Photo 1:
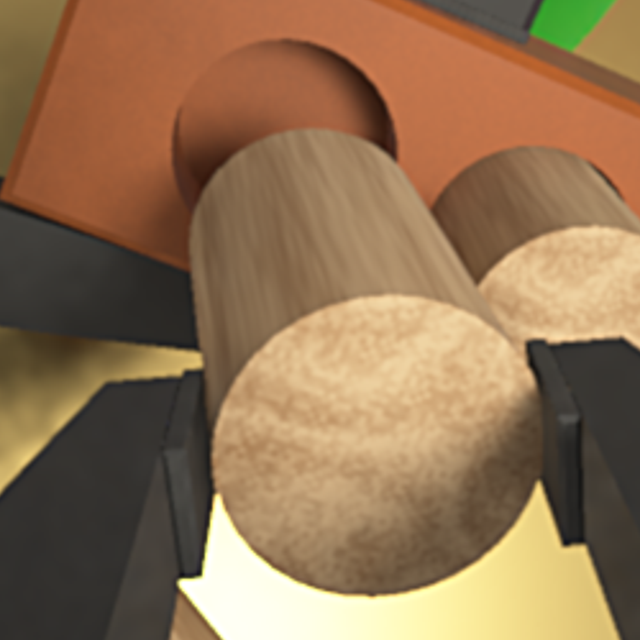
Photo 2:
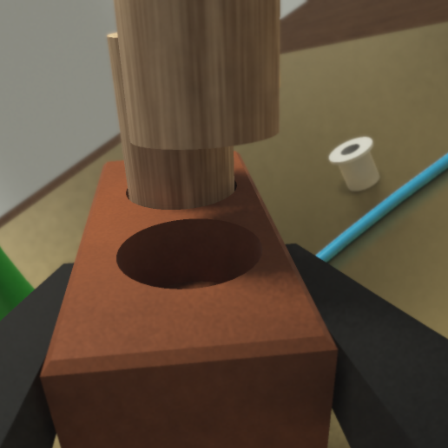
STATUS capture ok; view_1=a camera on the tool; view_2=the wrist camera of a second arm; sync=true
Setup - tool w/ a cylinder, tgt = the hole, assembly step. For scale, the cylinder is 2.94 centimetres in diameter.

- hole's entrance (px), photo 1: (285,154)
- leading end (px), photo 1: (309,246)
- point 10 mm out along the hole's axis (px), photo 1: (285,171)
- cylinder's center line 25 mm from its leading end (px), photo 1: (335,320)
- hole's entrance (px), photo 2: (188,249)
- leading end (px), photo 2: (204,134)
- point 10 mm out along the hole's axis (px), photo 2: (185,205)
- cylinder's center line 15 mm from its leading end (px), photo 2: (199,52)
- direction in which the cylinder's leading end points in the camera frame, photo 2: [0.07, 0.91, 0.40]
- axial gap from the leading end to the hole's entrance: 22.8 mm
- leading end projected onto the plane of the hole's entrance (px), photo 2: (209,236)
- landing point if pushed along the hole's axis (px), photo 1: (306,200)

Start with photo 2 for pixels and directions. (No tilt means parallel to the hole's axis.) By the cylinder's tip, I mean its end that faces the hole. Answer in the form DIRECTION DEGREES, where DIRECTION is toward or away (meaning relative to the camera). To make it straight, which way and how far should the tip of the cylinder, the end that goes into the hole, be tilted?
away 6

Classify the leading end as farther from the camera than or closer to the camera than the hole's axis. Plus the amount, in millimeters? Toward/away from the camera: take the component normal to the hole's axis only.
5.3 mm farther

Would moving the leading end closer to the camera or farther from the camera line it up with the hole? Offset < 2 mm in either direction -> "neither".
closer

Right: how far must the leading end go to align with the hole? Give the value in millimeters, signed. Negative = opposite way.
-4.6

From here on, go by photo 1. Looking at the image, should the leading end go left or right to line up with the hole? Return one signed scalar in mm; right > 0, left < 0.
-2.7

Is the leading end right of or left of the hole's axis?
right

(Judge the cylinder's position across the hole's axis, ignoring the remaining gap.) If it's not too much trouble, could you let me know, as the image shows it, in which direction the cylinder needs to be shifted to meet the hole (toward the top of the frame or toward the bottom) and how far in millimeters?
Toward the top of the frame, 6.5 mm
